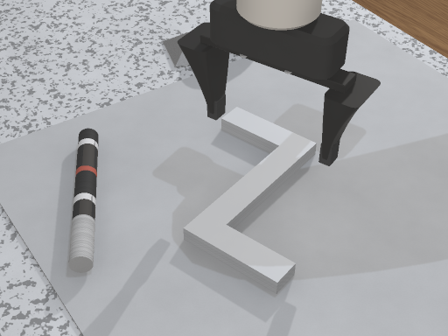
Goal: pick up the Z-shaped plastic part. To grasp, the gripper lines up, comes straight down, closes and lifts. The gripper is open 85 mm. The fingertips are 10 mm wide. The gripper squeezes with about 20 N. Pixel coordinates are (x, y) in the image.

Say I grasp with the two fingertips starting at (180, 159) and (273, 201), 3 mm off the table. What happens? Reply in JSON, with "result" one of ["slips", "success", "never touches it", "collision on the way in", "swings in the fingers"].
{"result": "success"}
